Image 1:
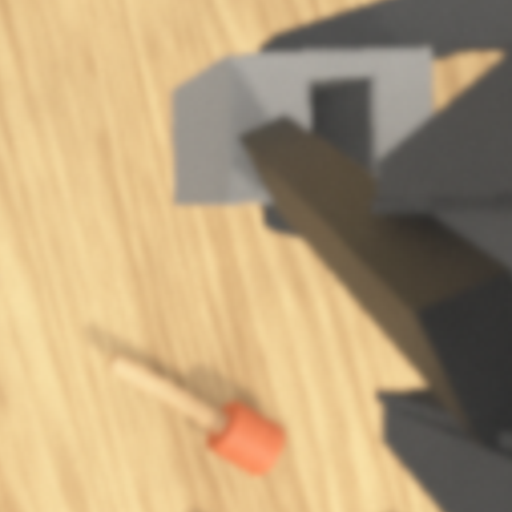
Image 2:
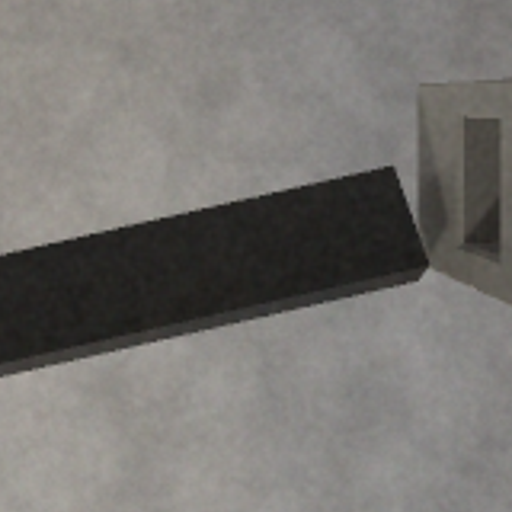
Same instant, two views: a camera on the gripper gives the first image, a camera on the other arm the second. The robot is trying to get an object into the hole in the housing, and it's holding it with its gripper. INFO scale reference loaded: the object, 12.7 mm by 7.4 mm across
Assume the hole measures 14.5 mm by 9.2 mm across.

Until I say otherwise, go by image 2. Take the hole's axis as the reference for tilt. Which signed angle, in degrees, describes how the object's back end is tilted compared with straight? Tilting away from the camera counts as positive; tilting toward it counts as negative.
+6.1°
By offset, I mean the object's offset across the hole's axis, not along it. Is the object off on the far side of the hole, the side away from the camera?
Yes
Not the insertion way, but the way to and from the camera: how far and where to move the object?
11.0 mm closer to the camera
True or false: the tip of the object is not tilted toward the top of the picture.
False
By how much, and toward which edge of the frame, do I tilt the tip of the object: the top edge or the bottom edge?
12.1° toward the bottom edge
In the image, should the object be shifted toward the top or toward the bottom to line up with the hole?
Toward the top
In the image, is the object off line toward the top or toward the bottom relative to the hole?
Toward the bottom
